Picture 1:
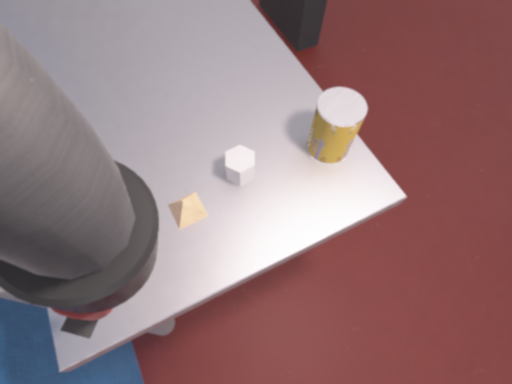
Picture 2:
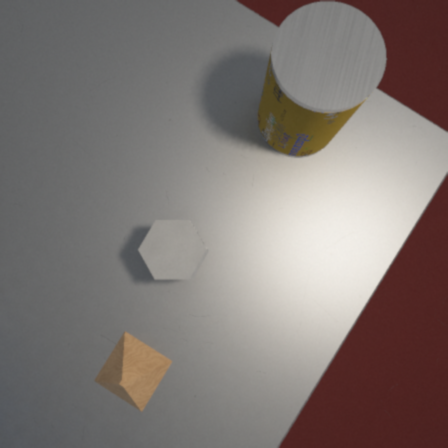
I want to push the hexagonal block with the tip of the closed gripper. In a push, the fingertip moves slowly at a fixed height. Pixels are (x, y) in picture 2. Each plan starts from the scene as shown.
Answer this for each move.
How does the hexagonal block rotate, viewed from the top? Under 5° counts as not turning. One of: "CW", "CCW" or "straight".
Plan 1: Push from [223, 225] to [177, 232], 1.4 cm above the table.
CCW
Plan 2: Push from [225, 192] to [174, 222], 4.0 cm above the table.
CCW
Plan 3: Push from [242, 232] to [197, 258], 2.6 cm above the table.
CW
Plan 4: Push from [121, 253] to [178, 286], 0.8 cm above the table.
CCW
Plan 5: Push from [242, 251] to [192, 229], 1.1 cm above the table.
CCW
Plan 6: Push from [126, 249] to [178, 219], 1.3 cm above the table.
CW
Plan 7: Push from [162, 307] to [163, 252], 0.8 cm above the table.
CW
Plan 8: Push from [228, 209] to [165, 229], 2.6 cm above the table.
CCW
